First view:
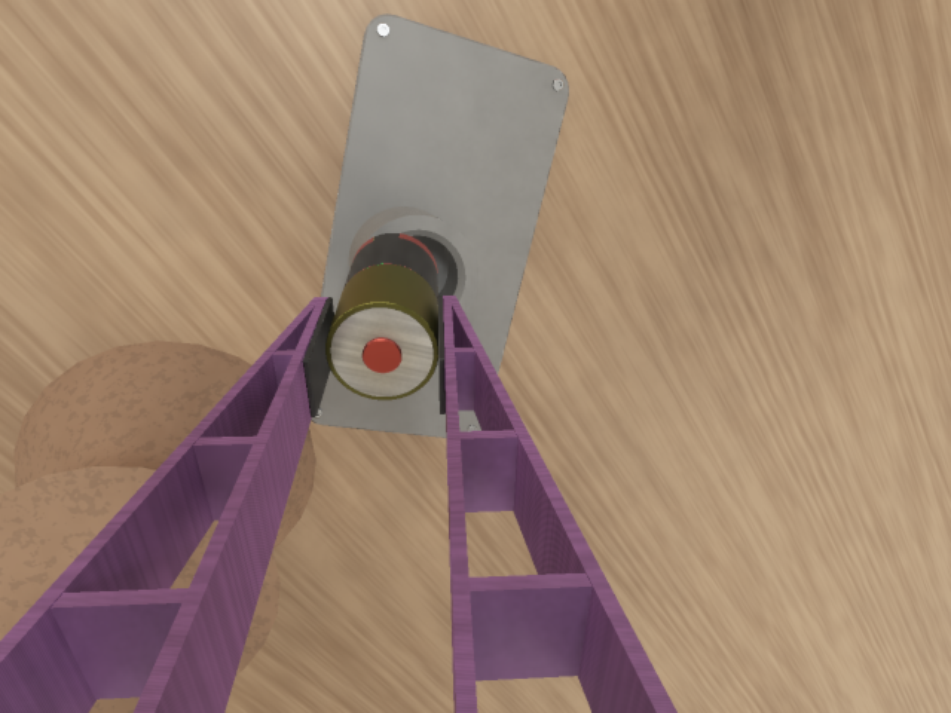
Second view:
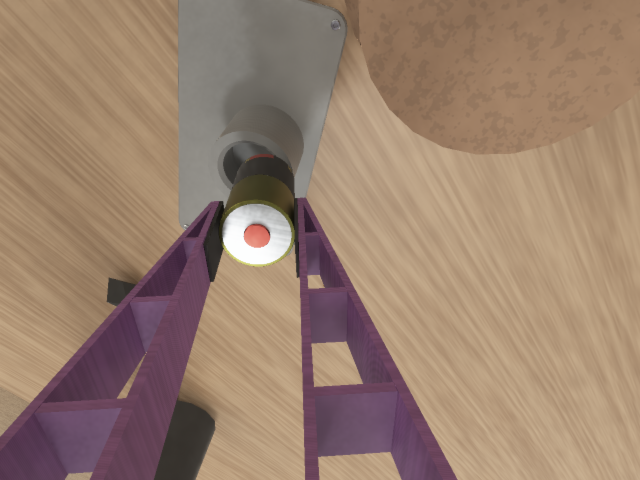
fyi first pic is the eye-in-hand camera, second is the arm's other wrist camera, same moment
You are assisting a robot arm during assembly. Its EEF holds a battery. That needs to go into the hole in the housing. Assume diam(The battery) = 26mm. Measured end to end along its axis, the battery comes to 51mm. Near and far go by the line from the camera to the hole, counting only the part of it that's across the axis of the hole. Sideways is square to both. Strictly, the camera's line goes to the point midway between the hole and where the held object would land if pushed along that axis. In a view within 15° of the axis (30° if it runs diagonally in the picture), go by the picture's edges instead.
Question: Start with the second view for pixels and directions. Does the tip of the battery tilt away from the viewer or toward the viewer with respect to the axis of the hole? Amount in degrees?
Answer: 14° away

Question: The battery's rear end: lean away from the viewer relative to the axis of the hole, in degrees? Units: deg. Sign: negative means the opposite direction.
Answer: -14
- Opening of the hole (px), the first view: (418, 279)
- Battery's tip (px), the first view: (394, 274)
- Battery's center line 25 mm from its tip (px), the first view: (389, 308)
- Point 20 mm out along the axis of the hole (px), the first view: (429, 293)
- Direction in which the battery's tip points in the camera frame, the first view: [-0.06, -0.49, 0.87]
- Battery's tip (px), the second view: (265, 181)
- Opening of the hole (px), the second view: (250, 171)
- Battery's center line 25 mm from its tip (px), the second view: (261, 204)
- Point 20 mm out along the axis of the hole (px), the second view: (237, 196)
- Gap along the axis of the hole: 3 mm
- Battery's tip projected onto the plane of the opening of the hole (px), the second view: (267, 178)
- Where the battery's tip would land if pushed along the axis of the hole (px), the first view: (393, 272)
